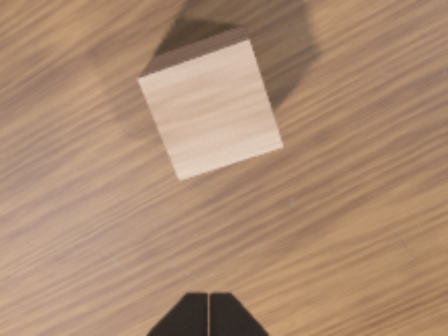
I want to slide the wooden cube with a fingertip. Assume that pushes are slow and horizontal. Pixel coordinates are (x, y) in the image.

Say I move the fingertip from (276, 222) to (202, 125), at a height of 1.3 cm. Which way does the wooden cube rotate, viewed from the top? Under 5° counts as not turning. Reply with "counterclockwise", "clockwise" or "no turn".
clockwise
